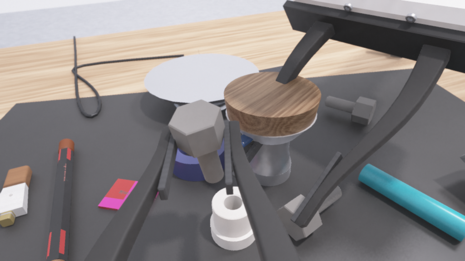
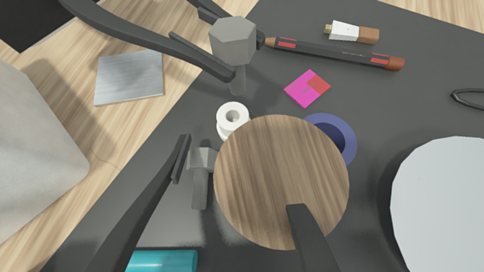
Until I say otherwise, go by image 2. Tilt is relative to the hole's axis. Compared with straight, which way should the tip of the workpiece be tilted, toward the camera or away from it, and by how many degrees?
Away from the camera, 10.6°
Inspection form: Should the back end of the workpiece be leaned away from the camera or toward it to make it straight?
The back end should be leaned 10.6° toward the camera.
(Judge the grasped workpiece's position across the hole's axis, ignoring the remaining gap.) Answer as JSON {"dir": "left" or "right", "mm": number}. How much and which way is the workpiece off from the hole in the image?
{"dir": "right", "mm": 5.4}
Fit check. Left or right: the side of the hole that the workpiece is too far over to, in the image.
Right
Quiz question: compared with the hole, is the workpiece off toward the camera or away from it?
Away from it
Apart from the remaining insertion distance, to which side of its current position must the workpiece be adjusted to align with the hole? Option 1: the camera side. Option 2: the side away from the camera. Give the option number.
1
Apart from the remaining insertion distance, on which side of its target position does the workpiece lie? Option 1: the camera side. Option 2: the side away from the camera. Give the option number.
2
